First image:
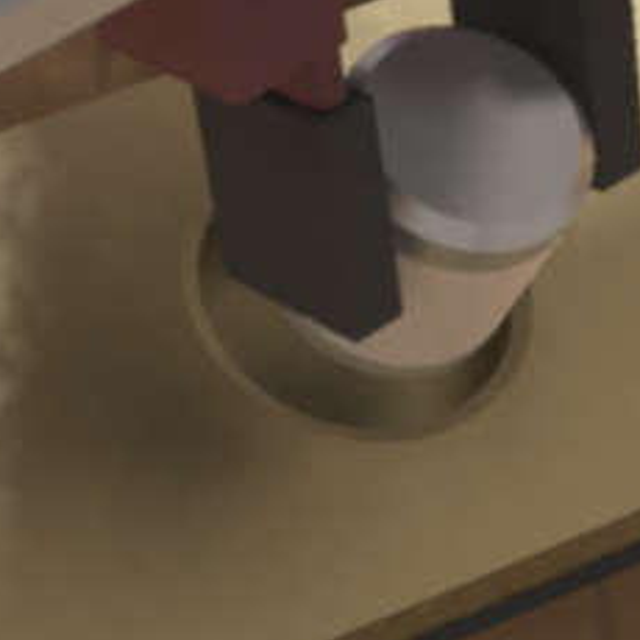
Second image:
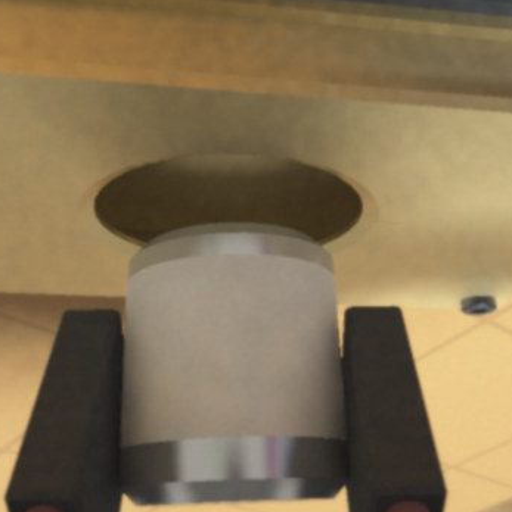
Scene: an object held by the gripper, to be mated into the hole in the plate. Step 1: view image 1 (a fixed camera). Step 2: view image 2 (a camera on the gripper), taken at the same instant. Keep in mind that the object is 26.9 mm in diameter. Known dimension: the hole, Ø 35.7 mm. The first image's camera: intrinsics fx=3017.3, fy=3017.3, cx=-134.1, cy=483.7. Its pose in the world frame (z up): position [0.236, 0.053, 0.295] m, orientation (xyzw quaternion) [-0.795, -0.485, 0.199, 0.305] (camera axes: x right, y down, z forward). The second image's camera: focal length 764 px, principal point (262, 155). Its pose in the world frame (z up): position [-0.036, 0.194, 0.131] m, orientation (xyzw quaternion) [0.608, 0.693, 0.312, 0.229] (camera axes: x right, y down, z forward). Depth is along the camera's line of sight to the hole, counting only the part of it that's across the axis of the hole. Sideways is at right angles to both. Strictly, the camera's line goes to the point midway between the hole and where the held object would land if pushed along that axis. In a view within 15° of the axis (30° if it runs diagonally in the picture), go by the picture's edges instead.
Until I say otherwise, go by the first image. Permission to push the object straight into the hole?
No. Swing the object's back end 2 degrees left, pivoting on its leading end. Then guide it straight in.
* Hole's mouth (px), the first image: (358, 283)
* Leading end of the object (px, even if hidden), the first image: (378, 276)
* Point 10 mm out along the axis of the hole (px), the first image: (382, 235)
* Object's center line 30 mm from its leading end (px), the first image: (470, 128)
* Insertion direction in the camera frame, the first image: [-0.12, 0.45, 0.88]
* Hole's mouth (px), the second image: (229, 221)
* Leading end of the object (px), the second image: (231, 252)
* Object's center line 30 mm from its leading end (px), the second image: (235, 499)
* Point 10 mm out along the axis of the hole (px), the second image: (228, 294)
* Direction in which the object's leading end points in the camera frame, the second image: [-0.04, -0.90, 0.43]
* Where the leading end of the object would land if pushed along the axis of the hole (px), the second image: (231, 226)
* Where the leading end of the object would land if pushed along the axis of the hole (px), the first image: (369, 294)
